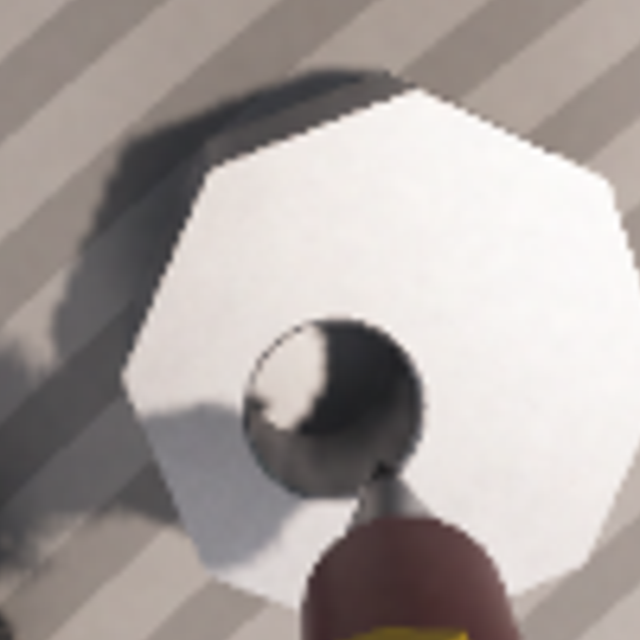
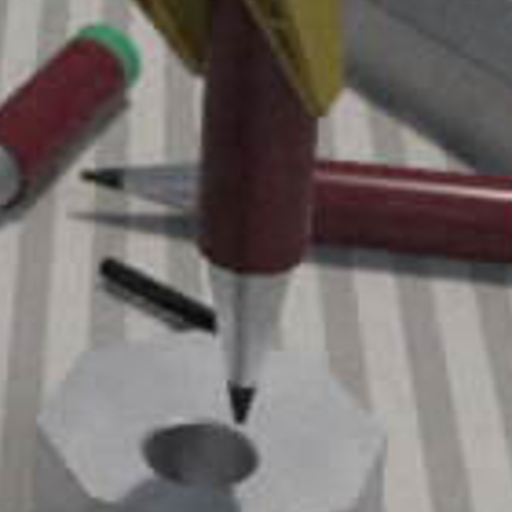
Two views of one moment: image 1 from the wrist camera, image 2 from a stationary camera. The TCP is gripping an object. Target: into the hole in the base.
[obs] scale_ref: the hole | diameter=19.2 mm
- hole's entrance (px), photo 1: (335, 411)
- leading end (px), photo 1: (383, 470)
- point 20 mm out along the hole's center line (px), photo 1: (355, 461)
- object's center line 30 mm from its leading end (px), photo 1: (399, 578)
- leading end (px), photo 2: (239, 421)
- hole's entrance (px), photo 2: (199, 452)
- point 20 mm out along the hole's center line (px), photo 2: (204, 355)
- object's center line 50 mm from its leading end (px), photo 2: (255, 184)
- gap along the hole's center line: 6.9 mm
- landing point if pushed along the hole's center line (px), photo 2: (237, 454)
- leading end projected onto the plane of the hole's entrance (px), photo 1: (375, 453)
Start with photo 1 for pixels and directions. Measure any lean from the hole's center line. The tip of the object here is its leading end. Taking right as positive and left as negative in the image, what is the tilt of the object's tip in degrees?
5°
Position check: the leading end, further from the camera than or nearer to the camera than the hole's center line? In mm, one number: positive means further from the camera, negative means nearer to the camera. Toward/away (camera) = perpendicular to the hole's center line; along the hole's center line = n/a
6.2
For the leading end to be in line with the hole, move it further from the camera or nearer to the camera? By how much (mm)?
nearer, 6.2 mm
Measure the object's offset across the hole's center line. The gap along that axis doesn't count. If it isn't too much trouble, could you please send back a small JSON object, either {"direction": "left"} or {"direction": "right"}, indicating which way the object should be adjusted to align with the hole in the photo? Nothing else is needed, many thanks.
{"direction": "left"}
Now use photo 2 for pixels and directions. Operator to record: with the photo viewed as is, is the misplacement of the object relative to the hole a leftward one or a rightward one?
Rightward
